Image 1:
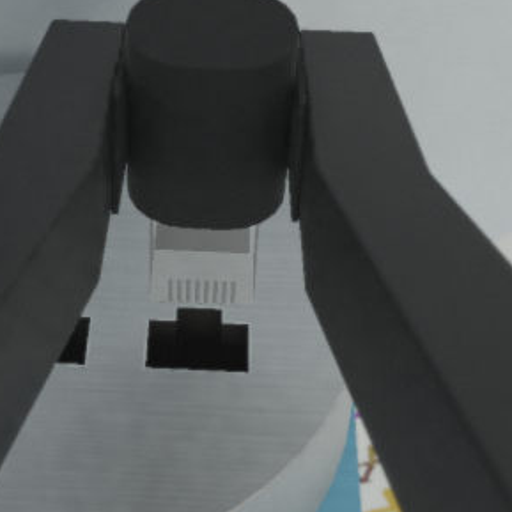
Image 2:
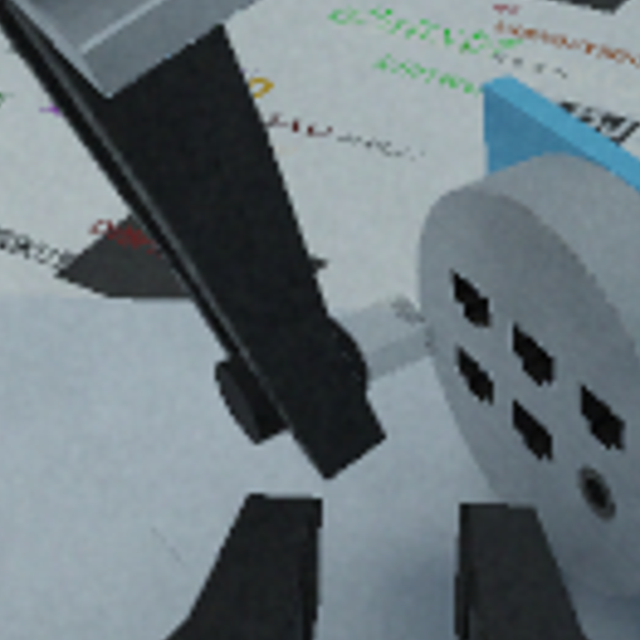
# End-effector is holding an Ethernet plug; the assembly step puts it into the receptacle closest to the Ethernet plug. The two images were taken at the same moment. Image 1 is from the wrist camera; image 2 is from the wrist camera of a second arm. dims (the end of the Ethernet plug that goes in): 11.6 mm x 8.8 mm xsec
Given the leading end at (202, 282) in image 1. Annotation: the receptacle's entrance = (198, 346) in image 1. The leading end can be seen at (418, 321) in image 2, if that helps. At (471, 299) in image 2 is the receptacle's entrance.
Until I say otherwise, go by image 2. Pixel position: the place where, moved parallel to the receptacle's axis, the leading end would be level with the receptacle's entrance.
(470, 298)

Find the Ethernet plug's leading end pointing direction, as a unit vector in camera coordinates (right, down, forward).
[0.86, -0.42, 0.28]

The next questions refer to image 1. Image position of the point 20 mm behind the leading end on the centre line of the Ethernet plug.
(207, 154)

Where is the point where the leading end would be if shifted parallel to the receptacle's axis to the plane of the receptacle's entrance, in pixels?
(199, 346)

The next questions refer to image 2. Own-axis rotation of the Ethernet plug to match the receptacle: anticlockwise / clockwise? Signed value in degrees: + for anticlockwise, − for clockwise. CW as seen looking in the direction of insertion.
0

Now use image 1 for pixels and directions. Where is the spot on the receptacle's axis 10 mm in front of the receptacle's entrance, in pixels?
(200, 289)

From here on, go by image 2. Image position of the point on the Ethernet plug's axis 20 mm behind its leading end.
(322, 364)

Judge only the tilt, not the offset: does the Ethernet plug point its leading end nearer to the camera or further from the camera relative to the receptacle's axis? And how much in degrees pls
0°

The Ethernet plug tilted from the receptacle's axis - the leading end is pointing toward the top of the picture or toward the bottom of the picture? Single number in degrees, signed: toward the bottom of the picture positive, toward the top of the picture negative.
0
